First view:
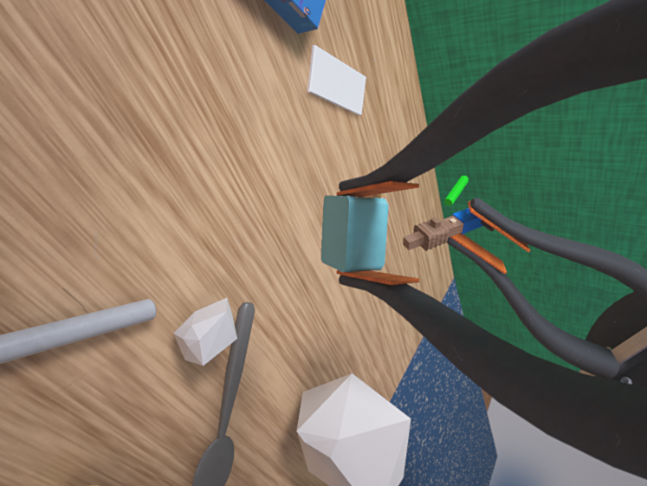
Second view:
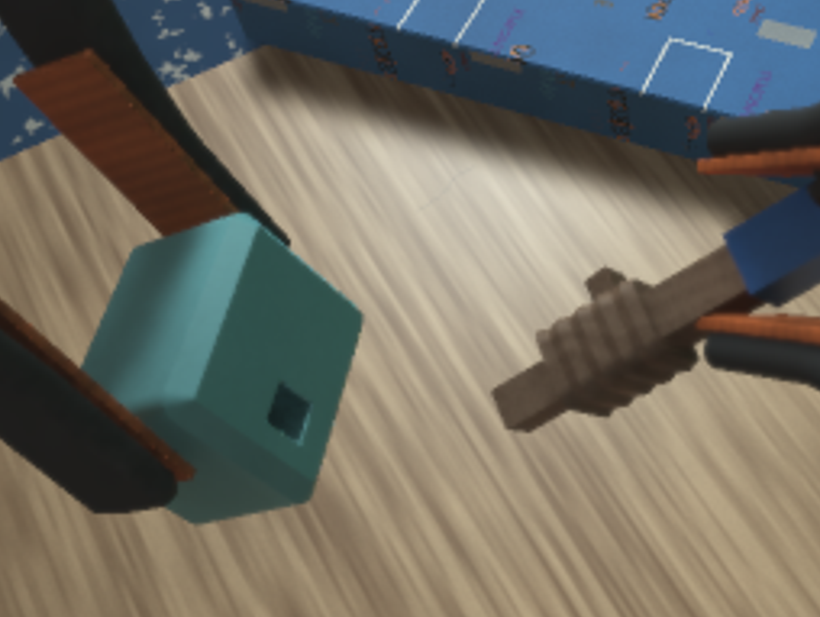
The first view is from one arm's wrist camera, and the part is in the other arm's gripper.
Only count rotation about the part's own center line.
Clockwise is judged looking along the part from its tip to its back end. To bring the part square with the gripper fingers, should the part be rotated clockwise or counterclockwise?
Clockwise

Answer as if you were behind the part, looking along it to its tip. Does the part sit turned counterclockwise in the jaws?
No

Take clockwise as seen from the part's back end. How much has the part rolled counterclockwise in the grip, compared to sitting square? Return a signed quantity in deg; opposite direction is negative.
-13
